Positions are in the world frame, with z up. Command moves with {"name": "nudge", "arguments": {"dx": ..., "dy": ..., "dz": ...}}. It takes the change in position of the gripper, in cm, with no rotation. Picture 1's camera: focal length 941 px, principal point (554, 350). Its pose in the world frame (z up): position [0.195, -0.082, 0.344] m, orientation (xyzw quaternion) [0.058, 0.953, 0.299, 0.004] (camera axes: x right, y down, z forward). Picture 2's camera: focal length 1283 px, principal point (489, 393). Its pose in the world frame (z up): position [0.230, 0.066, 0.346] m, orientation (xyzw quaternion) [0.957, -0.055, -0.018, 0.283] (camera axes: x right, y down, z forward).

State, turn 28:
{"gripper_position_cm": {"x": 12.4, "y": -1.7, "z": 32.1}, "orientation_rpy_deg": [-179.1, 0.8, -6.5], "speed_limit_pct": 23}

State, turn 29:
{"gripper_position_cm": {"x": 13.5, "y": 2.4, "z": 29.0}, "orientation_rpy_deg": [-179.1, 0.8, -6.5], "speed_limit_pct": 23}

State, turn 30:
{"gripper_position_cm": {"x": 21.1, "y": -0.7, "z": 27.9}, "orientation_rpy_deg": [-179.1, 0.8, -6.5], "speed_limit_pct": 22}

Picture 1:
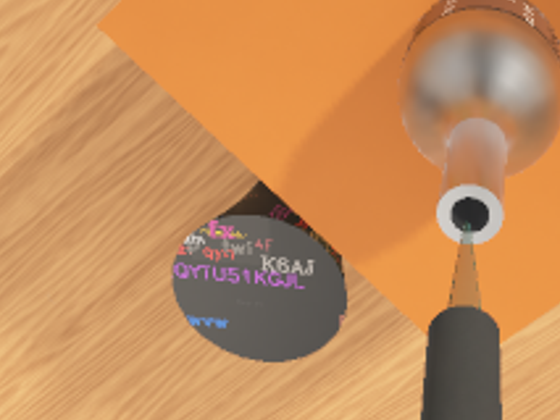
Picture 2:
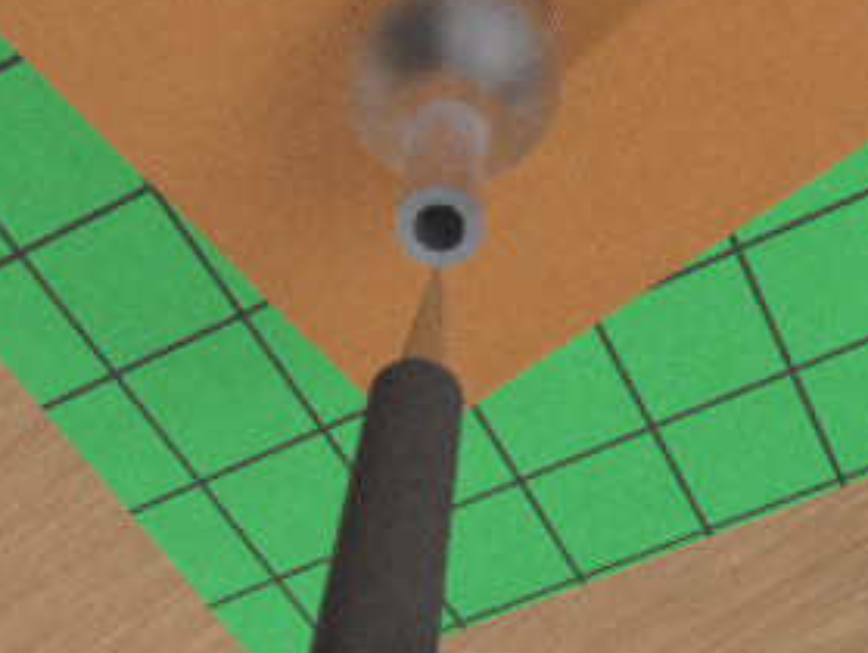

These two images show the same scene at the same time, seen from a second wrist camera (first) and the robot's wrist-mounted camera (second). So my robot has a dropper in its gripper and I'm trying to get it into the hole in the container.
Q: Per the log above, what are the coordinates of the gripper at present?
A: {"x": 21.1, "y": -0.7, "z": 27.9}
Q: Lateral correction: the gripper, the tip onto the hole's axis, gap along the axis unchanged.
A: {"name": "nudge", "arguments": {"dx": 0.0, "dy": 0.2, "dz": 0.0}}
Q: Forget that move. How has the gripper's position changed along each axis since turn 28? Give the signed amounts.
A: {"x": 8.7, "y": 1.0, "z": -4.2}
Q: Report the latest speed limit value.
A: 22%
